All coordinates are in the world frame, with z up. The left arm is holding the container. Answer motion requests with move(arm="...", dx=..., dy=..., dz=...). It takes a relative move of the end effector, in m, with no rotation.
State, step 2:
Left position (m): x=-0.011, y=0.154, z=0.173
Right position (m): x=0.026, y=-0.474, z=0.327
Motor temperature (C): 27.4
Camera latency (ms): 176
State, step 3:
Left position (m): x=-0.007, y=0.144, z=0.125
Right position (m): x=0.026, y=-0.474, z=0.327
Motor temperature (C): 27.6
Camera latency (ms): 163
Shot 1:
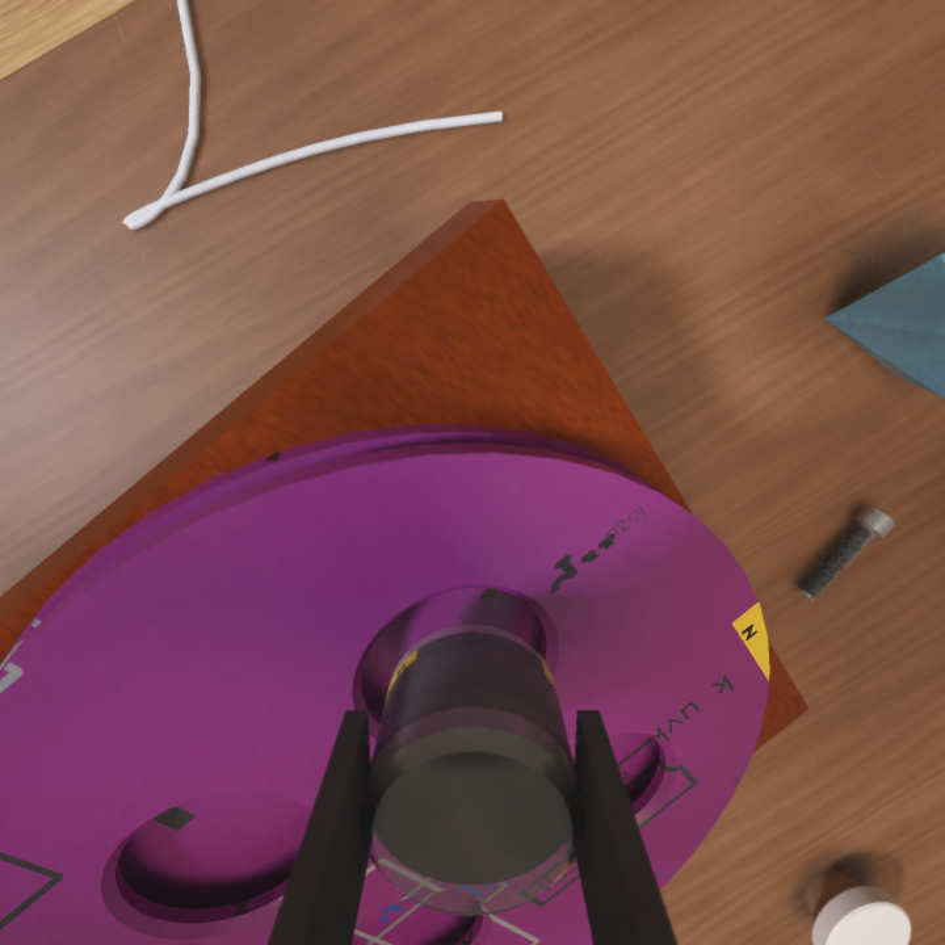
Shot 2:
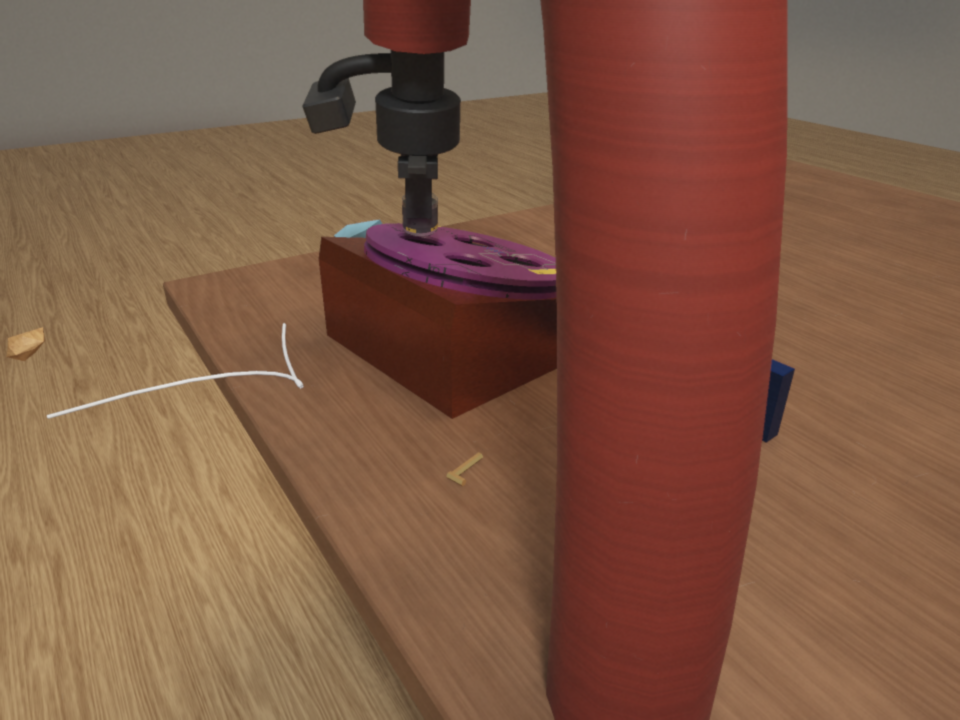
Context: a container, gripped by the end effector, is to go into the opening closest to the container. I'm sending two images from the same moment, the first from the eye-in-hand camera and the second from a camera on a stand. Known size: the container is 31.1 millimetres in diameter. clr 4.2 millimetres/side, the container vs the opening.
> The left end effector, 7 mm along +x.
move(arm="left", dx=0.007, dy=0.000, dz=0.000)
